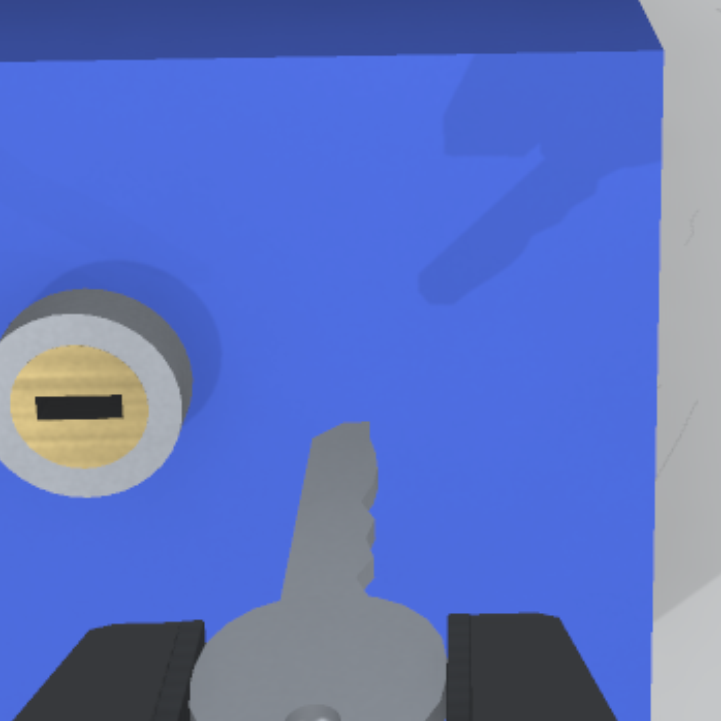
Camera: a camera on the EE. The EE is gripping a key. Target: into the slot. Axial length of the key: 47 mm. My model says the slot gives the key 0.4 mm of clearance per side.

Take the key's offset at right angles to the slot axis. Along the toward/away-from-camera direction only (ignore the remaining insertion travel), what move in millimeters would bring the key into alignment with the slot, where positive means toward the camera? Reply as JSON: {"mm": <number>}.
{"mm": -11}

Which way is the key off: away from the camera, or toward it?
toward

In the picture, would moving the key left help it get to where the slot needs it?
Yes
